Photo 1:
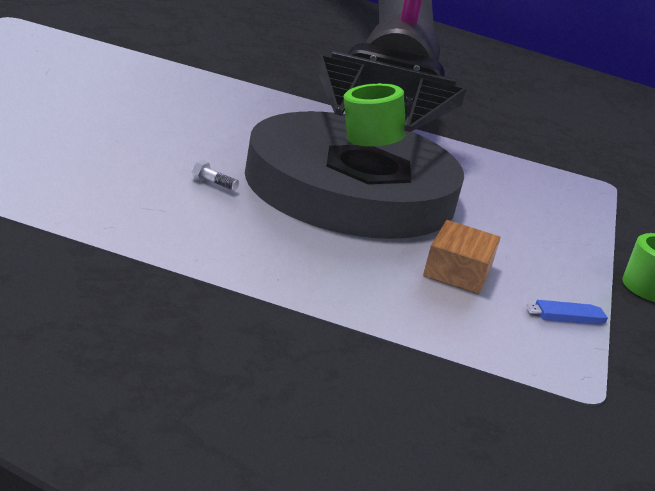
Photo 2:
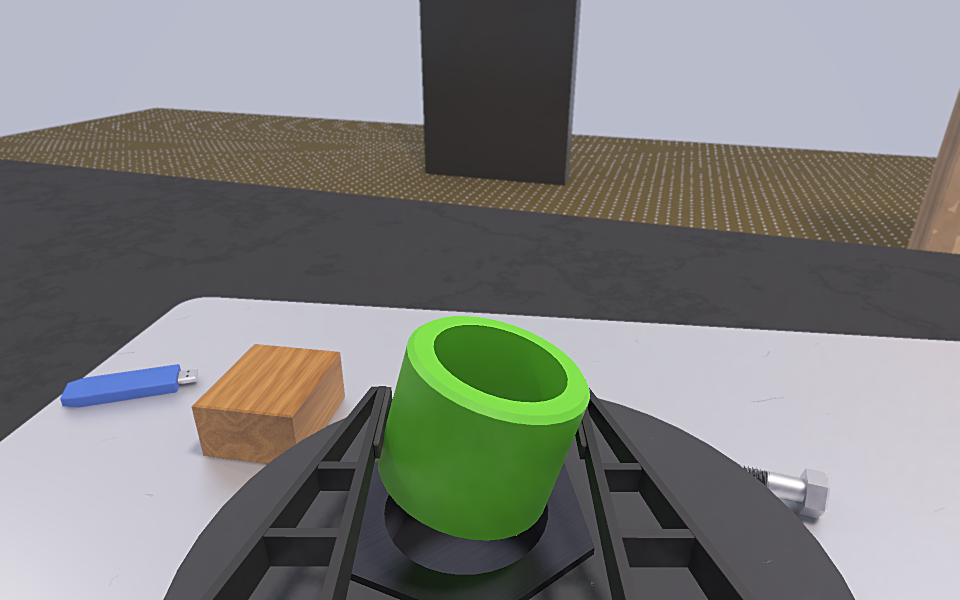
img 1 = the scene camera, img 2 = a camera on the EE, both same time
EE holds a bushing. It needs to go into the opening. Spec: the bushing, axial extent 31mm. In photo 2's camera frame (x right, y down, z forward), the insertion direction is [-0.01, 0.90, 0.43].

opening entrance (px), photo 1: (369, 162)
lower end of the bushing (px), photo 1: (376, 135)
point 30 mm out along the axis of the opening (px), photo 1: (378, 121)
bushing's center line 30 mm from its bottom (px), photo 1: (373, 93)
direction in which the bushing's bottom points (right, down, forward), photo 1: [0.09, 0.89, 0.45]
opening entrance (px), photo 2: (466, 506)
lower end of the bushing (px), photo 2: (463, 471)
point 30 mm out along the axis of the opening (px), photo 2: (465, 408)
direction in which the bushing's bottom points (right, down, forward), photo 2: [-0.27, 0.88, 0.39]
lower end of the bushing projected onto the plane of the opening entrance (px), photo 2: (464, 526)
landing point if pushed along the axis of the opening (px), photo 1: (371, 158)

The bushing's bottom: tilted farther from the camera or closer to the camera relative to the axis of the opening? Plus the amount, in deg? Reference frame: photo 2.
closer, 1°

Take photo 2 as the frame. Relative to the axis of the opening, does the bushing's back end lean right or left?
right

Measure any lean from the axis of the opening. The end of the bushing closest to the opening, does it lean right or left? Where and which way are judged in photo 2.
It leans left.

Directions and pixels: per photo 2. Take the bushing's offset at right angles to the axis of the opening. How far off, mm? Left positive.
0.6 mm

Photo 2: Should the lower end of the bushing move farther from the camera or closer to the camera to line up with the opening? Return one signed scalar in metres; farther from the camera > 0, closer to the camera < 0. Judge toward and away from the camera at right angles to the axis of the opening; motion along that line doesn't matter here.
0.0067

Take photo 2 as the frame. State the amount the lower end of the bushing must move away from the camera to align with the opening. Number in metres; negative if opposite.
0.0067

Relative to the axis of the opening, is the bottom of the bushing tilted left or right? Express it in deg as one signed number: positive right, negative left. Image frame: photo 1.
16

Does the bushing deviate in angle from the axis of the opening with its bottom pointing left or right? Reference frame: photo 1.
right
